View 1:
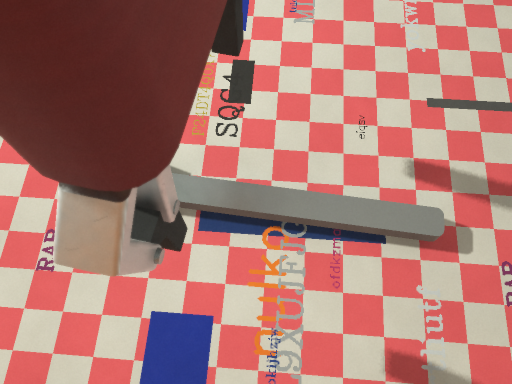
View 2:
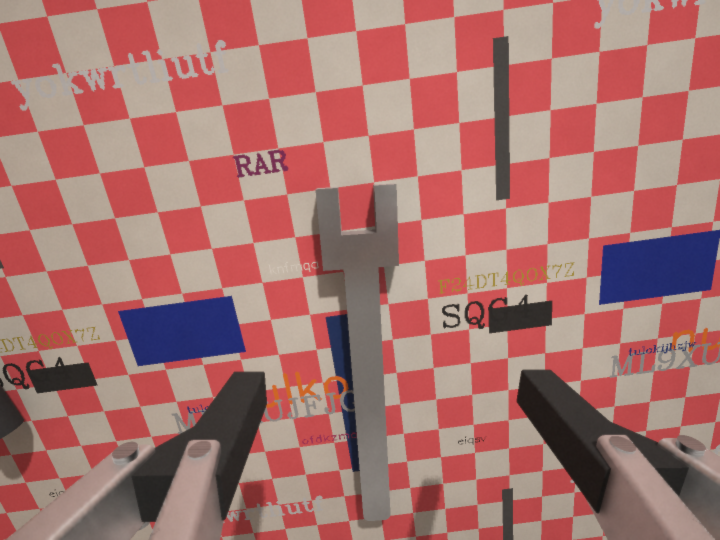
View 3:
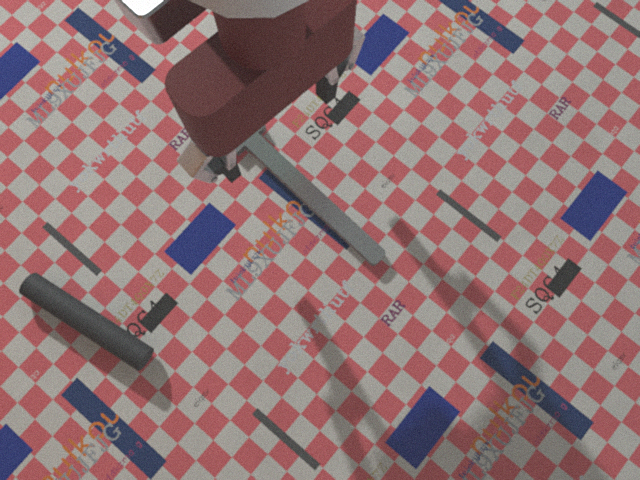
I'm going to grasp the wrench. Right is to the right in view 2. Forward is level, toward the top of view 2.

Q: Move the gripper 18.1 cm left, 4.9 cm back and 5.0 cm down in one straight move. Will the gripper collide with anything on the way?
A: Yes.
